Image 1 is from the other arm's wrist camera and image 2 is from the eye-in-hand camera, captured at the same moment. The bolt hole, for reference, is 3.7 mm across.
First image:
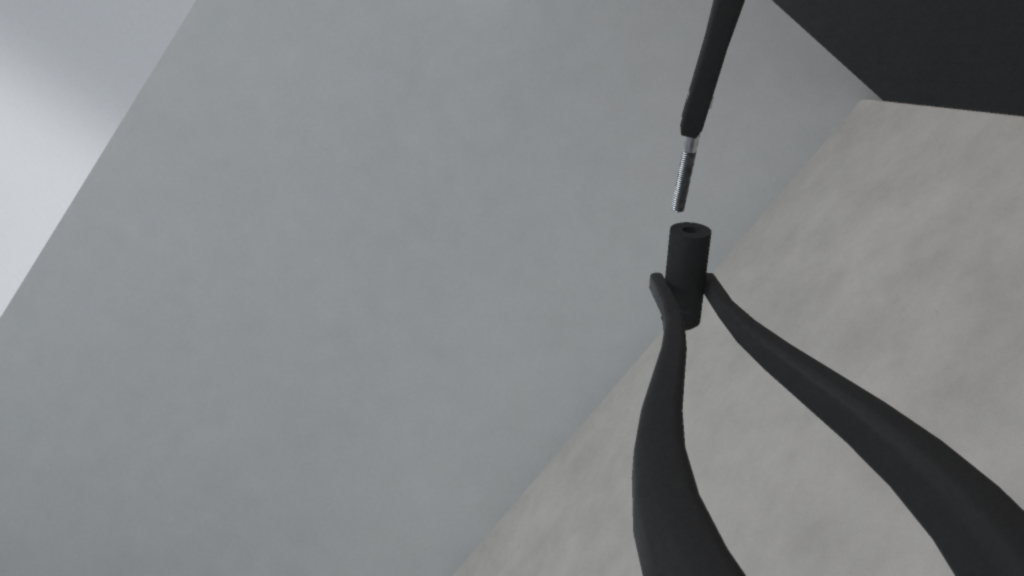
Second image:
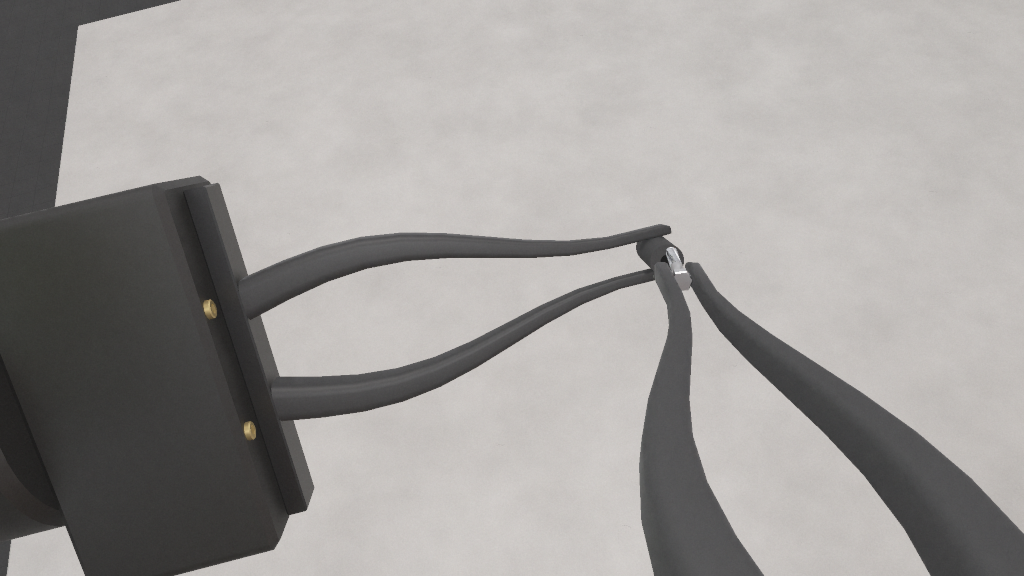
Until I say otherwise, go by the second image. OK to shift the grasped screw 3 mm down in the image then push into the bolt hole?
No. Swing the grasped screw's rear end 7° right and 5° up in the image, pivoting on its tip. Then make that move, and slide it straight in.

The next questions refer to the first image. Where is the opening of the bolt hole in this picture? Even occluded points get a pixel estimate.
(690, 229)

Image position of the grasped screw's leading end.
(677, 209)

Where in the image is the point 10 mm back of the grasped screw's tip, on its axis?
(686, 168)

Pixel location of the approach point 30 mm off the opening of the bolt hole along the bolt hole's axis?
(705, 95)

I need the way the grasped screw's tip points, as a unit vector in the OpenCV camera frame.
[-0.05, 0.82, 0.57]

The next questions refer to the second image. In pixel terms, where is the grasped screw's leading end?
(671, 252)

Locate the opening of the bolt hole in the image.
(667, 261)

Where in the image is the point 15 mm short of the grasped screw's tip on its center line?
(676, 267)

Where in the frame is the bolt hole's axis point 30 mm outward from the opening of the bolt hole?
(694, 284)

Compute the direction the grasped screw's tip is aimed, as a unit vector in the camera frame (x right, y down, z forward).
[0.11, -0.29, 0.95]

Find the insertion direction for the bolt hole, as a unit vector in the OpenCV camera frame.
[0.00, -0.21, 0.98]

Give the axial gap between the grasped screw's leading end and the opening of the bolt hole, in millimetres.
5

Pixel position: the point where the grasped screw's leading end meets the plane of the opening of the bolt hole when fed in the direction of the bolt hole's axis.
(667, 249)

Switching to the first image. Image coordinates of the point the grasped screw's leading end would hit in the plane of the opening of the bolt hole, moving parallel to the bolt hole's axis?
(675, 228)
